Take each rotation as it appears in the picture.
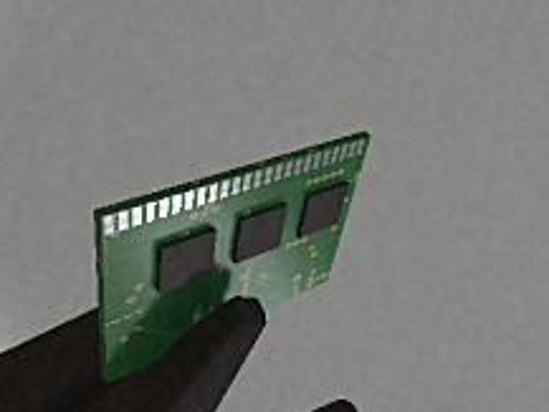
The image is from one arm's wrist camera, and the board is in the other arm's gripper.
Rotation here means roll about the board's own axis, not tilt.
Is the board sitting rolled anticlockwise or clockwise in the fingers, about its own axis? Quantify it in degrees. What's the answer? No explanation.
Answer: 13° anticlockwise
